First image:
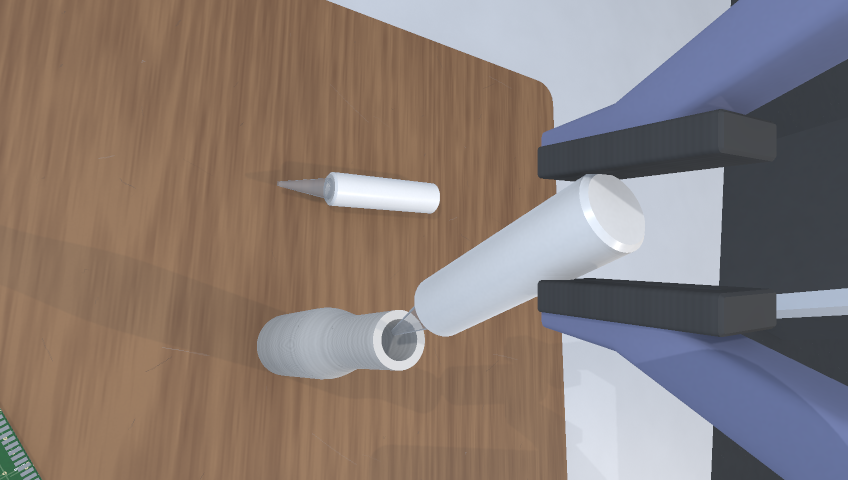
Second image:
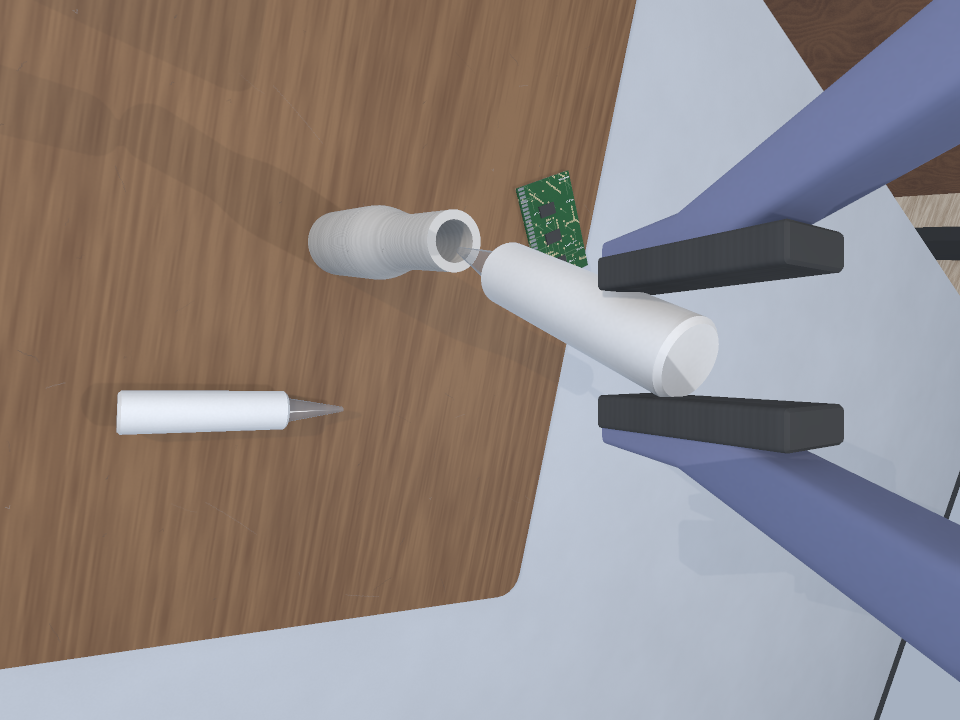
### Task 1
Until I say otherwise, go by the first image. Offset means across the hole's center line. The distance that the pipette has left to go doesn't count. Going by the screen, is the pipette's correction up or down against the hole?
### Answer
The correction is down on the screen.
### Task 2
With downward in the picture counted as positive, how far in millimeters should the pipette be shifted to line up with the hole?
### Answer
+2 mm
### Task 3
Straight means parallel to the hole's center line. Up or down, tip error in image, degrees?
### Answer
Down 12.9°
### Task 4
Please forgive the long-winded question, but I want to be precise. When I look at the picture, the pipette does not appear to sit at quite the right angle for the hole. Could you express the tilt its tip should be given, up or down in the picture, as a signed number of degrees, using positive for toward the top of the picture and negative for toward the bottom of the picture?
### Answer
+12.9°
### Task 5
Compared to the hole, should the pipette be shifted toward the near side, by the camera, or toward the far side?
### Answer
Toward the far side, 2 mm.
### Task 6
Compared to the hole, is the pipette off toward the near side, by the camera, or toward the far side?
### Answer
Toward the near side, 2 mm.
